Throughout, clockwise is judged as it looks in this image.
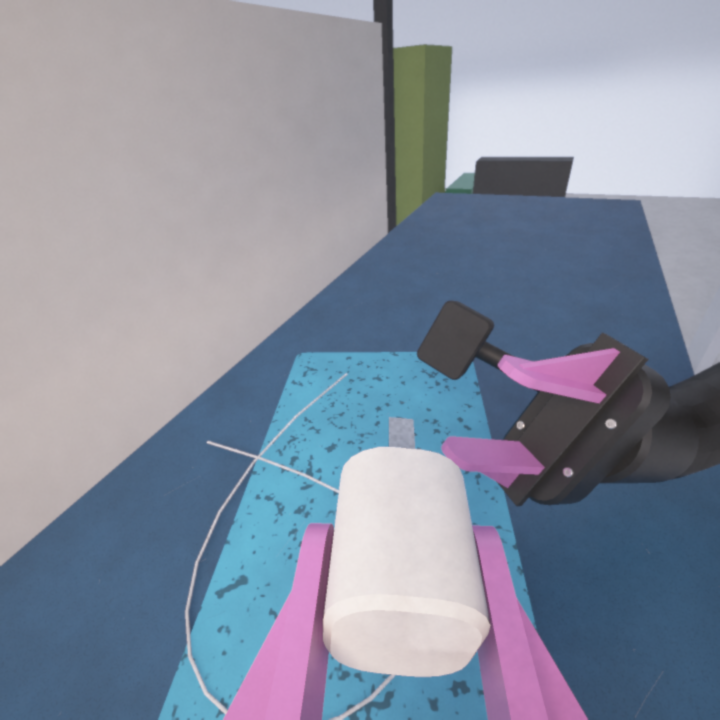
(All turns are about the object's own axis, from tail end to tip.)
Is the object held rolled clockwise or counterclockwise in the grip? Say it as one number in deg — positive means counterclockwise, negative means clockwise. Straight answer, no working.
-8
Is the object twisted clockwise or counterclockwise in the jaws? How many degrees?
Clockwise, 8°
